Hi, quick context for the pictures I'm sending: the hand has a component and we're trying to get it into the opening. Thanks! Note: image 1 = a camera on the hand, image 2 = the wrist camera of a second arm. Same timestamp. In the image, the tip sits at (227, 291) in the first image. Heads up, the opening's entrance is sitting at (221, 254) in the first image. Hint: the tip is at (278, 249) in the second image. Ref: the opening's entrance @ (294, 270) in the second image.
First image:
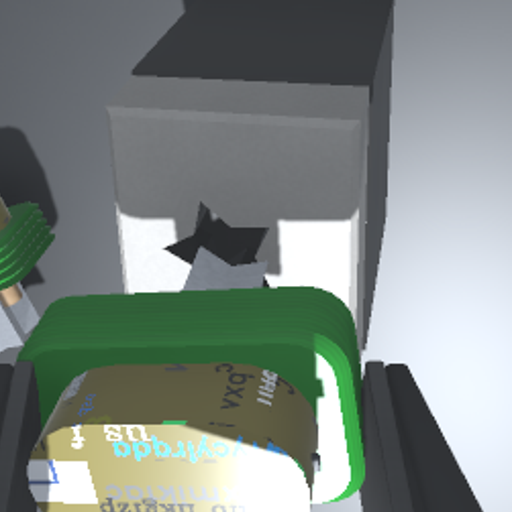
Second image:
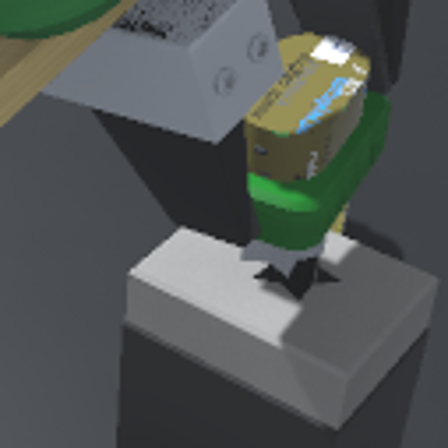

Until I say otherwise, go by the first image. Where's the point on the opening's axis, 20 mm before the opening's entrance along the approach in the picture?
(187, 331)
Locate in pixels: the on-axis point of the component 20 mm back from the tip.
(201, 375)
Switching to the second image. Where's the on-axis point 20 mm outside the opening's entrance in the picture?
(307, 190)
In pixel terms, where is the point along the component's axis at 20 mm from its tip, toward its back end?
(289, 170)
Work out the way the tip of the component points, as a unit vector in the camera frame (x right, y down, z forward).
[0.01, 0.73, 0.68]
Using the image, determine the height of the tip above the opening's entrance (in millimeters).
5.2
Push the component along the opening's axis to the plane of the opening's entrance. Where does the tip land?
(276, 269)
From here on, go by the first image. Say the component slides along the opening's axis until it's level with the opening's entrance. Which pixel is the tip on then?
(235, 272)
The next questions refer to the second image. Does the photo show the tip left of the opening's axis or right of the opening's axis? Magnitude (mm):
3.8 mm left
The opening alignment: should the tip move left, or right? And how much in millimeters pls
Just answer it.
3.8 mm right
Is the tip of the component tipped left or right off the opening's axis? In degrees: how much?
0 deg
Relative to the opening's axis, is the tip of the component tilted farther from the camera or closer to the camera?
Farther
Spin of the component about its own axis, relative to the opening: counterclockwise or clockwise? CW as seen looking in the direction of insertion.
Counterclockwise
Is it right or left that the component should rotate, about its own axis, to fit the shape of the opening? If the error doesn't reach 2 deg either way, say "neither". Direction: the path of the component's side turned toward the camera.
Left
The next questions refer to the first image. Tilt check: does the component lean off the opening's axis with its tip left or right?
Left
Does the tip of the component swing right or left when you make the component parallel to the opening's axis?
Right
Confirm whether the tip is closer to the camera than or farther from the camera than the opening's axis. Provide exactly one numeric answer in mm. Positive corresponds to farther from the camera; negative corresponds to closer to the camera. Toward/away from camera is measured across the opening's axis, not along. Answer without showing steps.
2.2
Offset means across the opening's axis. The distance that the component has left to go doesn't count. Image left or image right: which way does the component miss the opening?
Image right
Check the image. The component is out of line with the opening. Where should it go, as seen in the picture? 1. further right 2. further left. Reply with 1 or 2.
2
